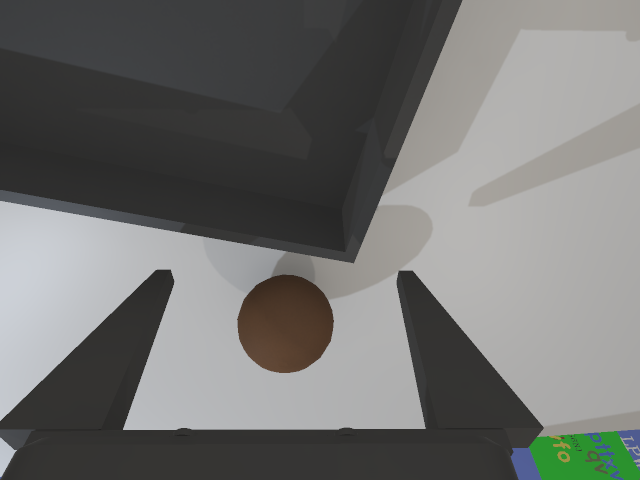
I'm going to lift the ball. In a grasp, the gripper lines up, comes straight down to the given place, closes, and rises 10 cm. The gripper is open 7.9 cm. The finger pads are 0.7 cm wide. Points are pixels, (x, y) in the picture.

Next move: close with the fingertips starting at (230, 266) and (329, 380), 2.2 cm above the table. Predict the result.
It's held firmly, and lifts cleanly.

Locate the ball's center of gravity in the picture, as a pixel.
(286, 322)
